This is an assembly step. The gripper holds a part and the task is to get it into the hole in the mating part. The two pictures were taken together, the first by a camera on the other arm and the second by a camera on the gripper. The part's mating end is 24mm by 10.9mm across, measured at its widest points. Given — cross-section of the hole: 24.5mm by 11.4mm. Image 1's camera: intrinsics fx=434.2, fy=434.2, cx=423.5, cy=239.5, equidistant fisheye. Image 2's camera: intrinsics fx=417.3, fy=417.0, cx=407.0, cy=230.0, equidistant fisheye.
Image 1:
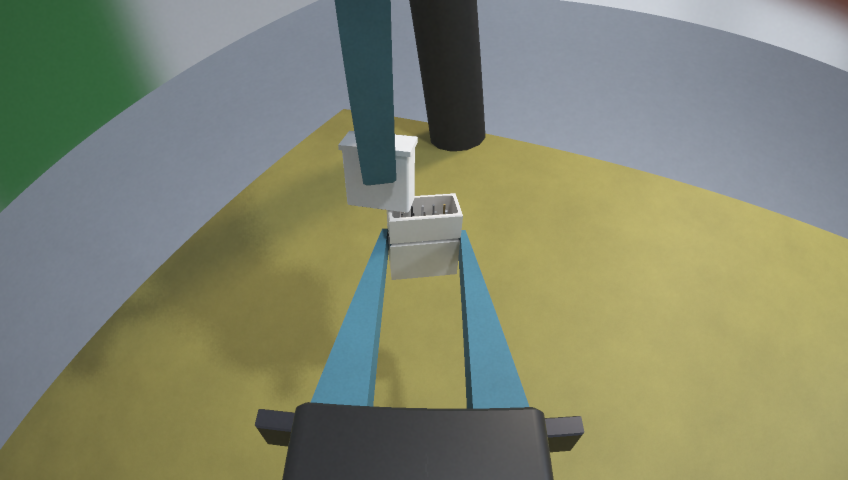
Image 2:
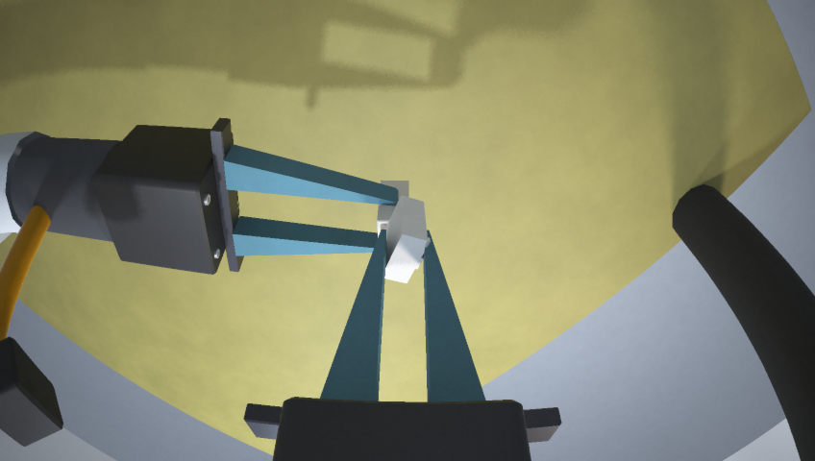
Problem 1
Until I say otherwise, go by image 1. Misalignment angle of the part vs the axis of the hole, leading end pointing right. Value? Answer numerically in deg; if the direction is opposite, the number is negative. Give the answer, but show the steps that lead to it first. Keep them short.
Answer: Leading end at [381, 200]
10 mm back along its center line: [380, 178]
If it were straight, that would be at [380, 179]
The difference has a component of 0.1 px left
At about 2.73 px/mm, that's 0.1 / 2.73 = 0.0 mm
Its rear end leans asin(0.0 / 10) = 0° that way
So: 0
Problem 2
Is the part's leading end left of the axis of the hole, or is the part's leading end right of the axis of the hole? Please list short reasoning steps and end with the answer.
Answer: Leading end at [381, 200], hole at [423, 206]
Gap along the axis ≈ 0.5 mm
Pushed straight in, it lands at [381, 201]
Its miss has a component of 42.4 px left
Scale that way ≈ 2.65 px/mm
Offset = 42.4 / 2.65 = 16.0 mm
So: left
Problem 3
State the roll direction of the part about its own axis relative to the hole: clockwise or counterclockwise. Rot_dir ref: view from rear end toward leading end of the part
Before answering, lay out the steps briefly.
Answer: Across its leading end, its midline runs from [351, 197] to [412, 204]
Matched to the hole, that would run from [349, 203] to [412, 198]
So it's rolled about 20° clockwise
So: clockwise
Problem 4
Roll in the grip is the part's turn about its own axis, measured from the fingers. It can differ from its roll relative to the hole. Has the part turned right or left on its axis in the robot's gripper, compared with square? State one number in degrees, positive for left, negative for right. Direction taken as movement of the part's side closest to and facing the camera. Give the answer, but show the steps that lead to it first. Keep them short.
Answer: Across its leading end, its midline runs from [351, 197] to [412, 204]
Square in the fingers, that would run from [349, 203] to [412, 198]
So it's rolled about 20° left
So: 20
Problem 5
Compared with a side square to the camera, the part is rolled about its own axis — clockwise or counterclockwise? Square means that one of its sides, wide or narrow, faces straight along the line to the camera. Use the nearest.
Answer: clockwise
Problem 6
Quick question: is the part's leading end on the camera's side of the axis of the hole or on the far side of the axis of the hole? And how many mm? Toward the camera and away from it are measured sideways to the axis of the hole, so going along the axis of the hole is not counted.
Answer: far side, 3.0 mm
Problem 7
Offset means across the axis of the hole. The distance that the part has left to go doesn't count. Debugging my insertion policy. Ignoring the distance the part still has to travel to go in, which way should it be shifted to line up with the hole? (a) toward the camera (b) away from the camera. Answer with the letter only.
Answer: a
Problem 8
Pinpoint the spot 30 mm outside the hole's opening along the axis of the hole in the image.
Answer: [425, 135]
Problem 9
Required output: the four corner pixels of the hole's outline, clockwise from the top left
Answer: [389, 199], [452, 195], [458, 213], [392, 218]
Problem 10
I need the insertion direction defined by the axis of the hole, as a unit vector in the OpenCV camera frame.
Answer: [-0.02, 0.74, 0.67]
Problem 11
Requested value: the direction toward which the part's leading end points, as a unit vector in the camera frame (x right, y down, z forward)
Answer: [-0.02, 0.76, 0.65]
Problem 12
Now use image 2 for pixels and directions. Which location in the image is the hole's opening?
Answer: [393, 243]
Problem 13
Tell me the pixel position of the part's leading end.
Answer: [403, 218]
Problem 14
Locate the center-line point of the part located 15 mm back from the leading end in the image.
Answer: [403, 241]
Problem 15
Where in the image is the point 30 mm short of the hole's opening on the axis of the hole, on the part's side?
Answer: [390, 292]
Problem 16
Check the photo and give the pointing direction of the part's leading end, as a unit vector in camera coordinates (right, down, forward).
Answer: [-0.03, -0.67, 0.75]
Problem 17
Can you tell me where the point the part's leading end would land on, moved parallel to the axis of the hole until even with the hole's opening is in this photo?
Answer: [403, 217]
